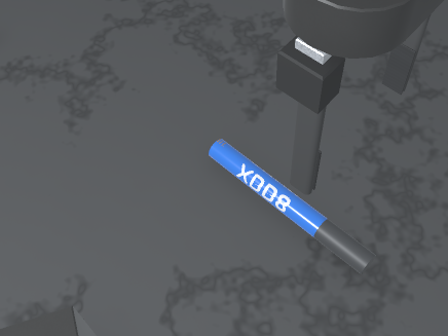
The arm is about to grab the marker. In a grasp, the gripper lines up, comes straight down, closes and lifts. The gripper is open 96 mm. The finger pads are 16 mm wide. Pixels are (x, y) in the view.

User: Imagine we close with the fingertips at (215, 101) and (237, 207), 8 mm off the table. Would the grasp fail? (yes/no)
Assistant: yes
